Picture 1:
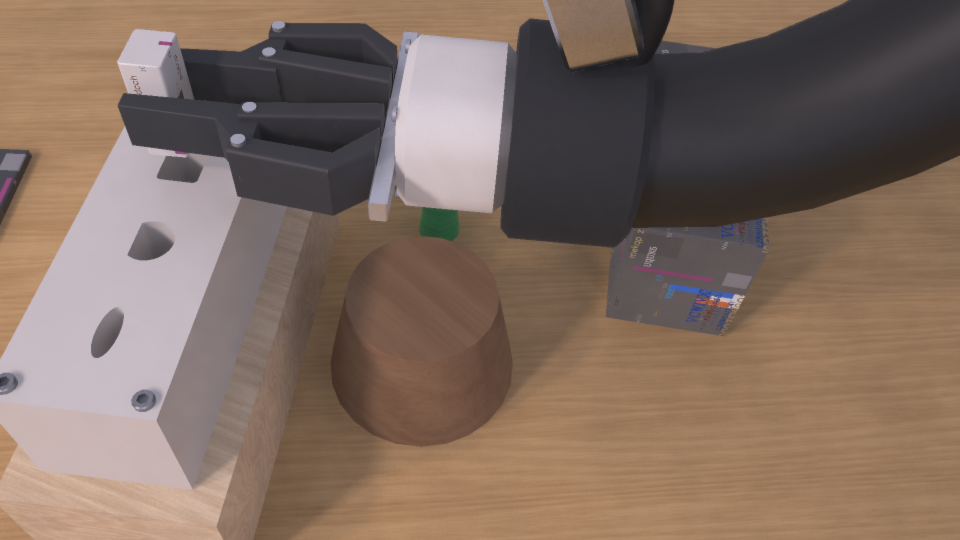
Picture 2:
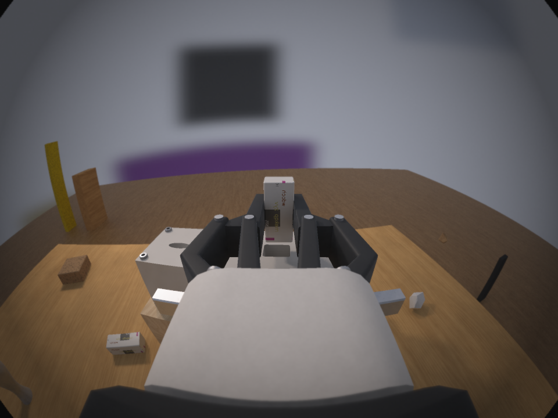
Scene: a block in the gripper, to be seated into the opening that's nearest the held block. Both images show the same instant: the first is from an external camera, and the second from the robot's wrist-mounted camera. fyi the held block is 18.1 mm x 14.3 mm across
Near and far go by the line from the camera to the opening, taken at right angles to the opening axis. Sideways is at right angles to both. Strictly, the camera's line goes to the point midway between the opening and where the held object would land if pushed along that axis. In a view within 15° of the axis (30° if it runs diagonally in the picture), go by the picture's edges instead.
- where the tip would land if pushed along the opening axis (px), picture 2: x=279, y=249
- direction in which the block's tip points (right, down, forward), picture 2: [0.00, 0.92, 0.39]
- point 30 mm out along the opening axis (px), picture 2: x=276, y=211
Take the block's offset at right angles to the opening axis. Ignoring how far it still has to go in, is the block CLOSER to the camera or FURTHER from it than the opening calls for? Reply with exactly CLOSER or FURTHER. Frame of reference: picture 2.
FURTHER
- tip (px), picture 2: x=279, y=237
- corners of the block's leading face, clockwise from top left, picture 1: x=163, y=120, x=202, y=123, x=188, y=158, x=148, y=154
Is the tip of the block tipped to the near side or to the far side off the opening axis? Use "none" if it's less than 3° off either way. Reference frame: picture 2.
none
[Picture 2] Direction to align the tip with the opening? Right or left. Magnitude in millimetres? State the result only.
left, 2 mm
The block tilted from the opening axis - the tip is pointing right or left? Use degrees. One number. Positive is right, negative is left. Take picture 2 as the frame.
0
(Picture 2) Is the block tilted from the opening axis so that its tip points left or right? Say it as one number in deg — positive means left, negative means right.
0
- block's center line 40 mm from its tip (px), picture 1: x=147, y=49
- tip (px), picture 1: x=175, y=138
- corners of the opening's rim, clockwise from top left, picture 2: x=264, y=244, x=290, y=244, x=290, y=257, x=262, y=256
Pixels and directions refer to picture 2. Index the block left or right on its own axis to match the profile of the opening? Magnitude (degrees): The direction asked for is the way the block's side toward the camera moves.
left, 2°
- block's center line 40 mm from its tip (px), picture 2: x=279, y=180
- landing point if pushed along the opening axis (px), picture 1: x=182, y=159
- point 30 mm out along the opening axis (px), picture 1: x=164, y=100
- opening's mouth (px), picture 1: x=184, y=162
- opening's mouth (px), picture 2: x=276, y=250
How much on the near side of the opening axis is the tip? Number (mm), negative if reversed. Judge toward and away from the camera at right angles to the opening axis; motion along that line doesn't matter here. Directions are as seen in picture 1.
-2
